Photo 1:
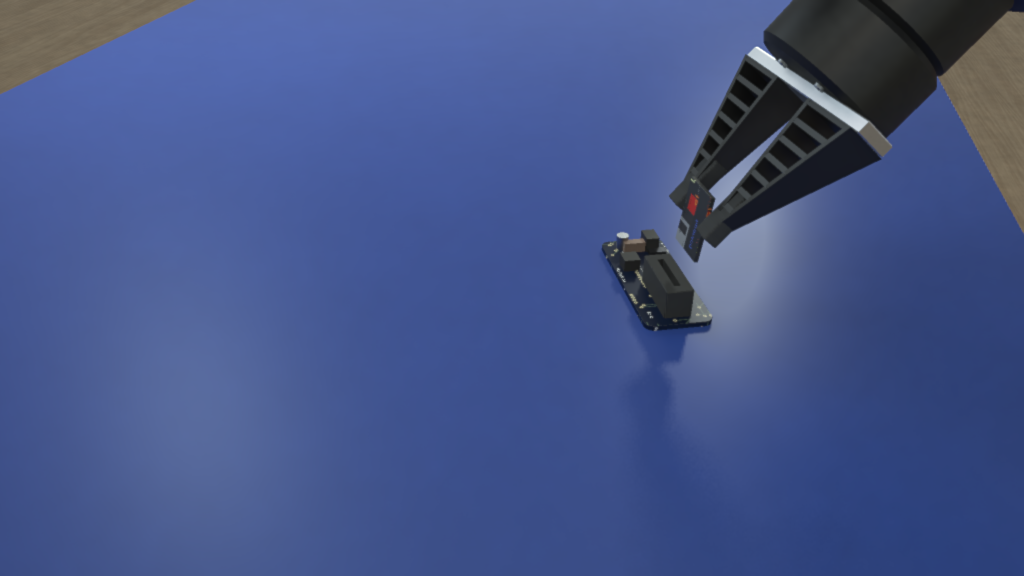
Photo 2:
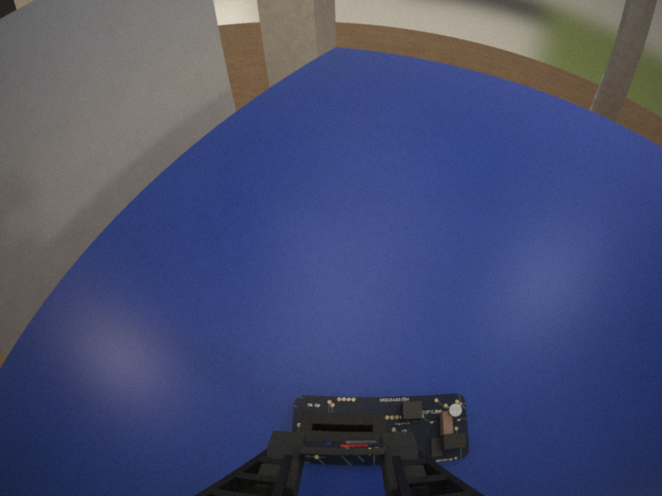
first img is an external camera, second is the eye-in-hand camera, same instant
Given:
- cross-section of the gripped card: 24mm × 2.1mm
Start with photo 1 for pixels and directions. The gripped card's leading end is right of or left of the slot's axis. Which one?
Right

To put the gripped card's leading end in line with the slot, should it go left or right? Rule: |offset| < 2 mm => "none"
Left

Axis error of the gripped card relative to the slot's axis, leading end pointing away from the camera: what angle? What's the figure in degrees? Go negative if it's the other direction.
-4

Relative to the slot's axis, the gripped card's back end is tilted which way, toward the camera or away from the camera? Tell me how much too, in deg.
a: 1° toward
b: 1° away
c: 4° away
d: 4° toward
c

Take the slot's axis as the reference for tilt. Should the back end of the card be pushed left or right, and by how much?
Left, 7°

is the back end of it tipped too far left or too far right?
right

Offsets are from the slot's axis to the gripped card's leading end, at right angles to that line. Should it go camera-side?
Yes.

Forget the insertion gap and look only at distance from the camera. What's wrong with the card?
Too far from the camera.
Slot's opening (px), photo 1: (668, 272)
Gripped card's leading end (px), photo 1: (686, 250)
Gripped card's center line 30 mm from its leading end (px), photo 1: (702, 190)
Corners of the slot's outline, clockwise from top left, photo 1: (657, 259), (663, 259), (680, 285), (674, 286)
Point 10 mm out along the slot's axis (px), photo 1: (670, 253)
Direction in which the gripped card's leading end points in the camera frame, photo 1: [-0.15, 0.87, 0.48]
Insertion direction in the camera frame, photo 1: [-0.01, 0.85, 0.52]
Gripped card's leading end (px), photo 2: (342, 443)
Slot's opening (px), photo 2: (342, 428)
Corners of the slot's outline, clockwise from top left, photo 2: (312, 423), (372, 424), (372, 432), (311, 430)
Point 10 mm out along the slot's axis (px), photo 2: (342, 425)
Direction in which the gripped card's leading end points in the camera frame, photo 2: [0.02, 0.51, 0.86]
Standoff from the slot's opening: 10.9 mm
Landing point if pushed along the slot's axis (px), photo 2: (342, 445)
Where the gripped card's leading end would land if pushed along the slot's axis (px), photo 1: (683, 270)
